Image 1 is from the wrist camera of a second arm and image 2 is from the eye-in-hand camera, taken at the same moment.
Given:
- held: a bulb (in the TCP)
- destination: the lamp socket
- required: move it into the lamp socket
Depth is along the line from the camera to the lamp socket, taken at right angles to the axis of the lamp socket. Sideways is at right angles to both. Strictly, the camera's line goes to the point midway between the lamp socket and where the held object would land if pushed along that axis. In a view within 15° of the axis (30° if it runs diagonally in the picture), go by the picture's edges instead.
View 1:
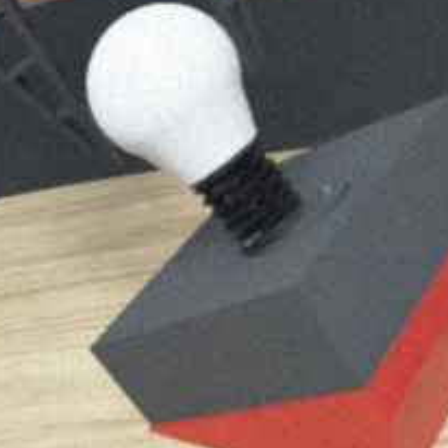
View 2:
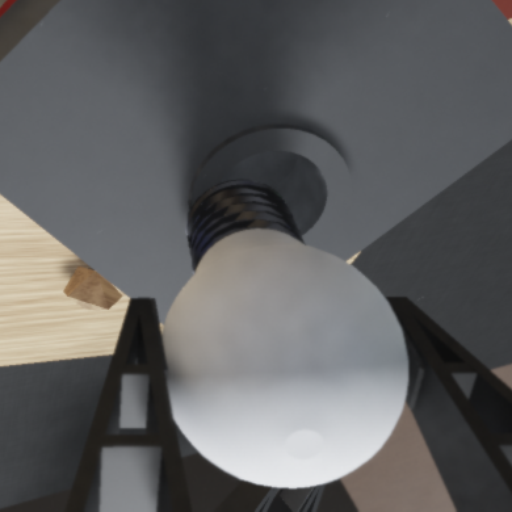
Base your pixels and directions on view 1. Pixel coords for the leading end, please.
(272, 227)
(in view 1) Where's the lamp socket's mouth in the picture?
(291, 211)
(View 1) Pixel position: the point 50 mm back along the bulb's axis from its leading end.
(172, 93)
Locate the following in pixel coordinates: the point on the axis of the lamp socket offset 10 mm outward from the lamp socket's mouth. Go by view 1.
(274, 185)
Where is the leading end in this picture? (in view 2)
(237, 224)
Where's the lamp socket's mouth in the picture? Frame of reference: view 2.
(270, 200)
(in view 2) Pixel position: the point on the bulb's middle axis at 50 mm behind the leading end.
(275, 347)
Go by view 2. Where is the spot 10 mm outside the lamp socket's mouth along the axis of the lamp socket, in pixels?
(280, 222)
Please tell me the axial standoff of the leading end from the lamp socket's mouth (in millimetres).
1 mm
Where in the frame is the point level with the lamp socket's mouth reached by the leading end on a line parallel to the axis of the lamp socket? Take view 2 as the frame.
(237, 221)
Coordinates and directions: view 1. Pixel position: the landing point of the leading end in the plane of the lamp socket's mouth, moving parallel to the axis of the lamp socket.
(274, 230)
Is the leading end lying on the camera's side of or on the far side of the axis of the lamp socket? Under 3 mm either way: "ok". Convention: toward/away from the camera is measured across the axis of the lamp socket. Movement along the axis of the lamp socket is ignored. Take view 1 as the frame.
Camera's side
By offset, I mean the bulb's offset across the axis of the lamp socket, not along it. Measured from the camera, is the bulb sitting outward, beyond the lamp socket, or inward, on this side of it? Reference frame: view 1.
Inward
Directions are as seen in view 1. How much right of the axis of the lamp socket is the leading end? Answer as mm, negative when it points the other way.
-8
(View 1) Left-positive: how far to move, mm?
-8 mm
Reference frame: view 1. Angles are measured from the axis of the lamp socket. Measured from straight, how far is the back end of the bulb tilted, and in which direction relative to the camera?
4°, away from the camera
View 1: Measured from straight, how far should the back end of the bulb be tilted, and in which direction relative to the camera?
4°, toward the camera
